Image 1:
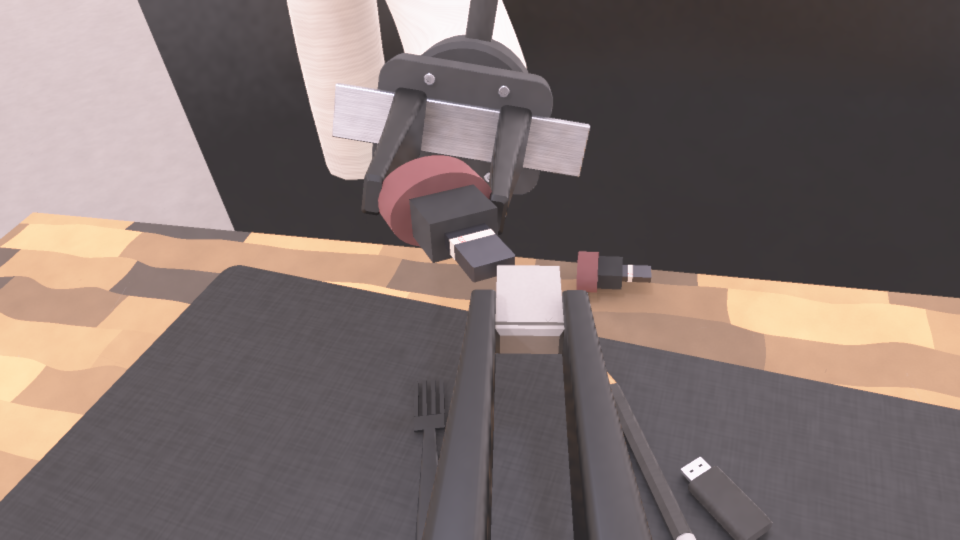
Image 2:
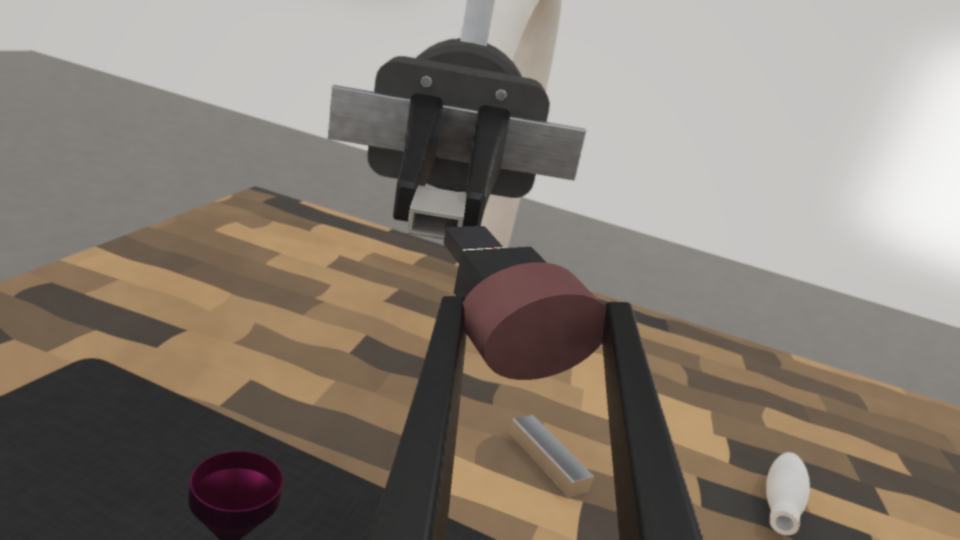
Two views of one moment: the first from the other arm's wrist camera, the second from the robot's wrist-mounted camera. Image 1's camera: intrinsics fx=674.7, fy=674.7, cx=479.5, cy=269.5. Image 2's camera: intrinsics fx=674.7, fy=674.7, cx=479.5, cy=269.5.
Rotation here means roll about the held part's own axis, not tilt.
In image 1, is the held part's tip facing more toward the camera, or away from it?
Toward

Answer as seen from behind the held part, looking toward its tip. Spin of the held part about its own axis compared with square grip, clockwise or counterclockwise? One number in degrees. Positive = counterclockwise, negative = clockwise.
-12

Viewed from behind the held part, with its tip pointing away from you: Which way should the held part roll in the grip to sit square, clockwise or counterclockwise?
Counterclockwise

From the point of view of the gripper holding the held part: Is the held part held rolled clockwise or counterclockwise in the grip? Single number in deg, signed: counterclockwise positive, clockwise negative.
-12
